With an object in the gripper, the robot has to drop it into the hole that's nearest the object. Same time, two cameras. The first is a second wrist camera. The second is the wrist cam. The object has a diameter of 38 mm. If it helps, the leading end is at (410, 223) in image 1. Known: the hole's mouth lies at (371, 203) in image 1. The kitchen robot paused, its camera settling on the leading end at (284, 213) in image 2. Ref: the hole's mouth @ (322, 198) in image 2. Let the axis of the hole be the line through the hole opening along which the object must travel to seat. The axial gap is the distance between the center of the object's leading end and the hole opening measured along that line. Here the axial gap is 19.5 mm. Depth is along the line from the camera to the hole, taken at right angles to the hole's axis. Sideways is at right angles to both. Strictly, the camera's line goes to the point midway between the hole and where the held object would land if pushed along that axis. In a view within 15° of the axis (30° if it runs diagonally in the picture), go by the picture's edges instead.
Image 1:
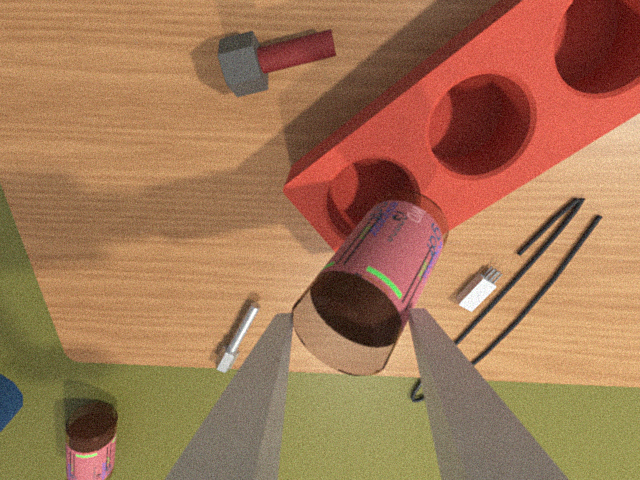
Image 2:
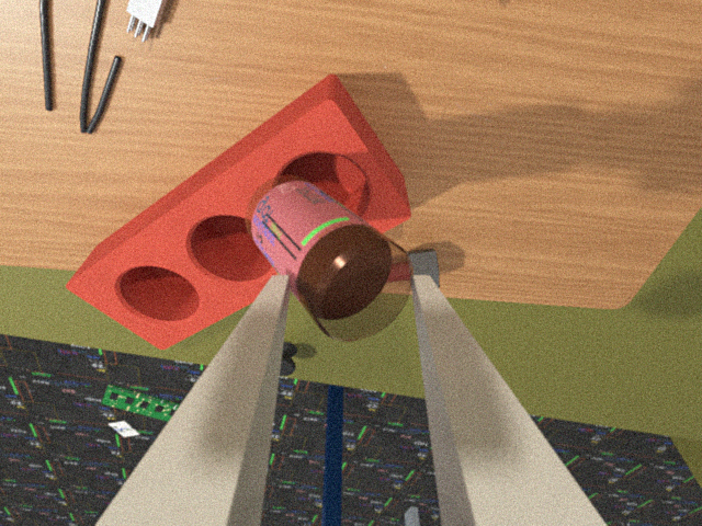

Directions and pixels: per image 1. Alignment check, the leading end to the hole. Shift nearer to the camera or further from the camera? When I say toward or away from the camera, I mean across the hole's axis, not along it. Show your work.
Image 1: leading end at (410, 223), hole at (371, 203)
Image 2: leading end at (284, 213), hole at (322, 198)
Let g be the gap along the axis, d the offset away from image 1's camera, and s the offset to the right in image 1
s ≈ 15.3 mm
In image 1 it looks 13.3 mm out along the axis: 0.38 g + 0.92 d - 0.09 s = 13.3
In image 2 it looks 9.2 mm out along the axis: 0.52 g - 0.78 d + 0.35 s = 9.2
Solving: g = 19.3 mm, d = 8.0 mm
Answer: nearer
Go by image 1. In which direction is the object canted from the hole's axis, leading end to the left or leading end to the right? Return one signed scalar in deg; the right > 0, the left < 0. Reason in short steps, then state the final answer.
Leading end at (410, 223)
50 mm back along its center line: (367, 289)
If it were straight, that would be at (433, 279)
The difference has a component of 66.8 px to the left
At about 2.66 px/mm, that's 66.8 / 2.66 = 25.1 mm
Its back end leans asin(25.1 / 50) = 30° that way, so its leading end points to the right
Answer: 30
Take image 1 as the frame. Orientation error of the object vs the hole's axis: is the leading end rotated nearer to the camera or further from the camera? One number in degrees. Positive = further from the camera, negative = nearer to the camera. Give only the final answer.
-1
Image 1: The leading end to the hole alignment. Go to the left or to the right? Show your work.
Leading end at (410, 223), hole at (371, 203)
Gap along the axis ≈ 19.5 mm
Pushed straight in, it lands at (403, 207)
Its miss has a component of 29.4 px to the right
Scale that way ≈ 1.93 px/mm
Offset = 29.4 / 1.93 = 15.2 mm
Answer: left
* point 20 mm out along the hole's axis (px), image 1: (374, 219)
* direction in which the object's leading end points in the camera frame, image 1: [0.50, -0.56, 0.67]
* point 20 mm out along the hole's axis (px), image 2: (320, 220)
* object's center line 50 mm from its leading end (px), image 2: (331, 259)
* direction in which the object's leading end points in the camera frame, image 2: [-0.48, -0.43, 0.76]
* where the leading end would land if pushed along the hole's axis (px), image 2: (289, 192)
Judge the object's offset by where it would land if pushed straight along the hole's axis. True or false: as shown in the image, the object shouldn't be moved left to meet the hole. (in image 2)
True
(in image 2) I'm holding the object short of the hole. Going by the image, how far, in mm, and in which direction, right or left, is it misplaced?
17.2 mm, left
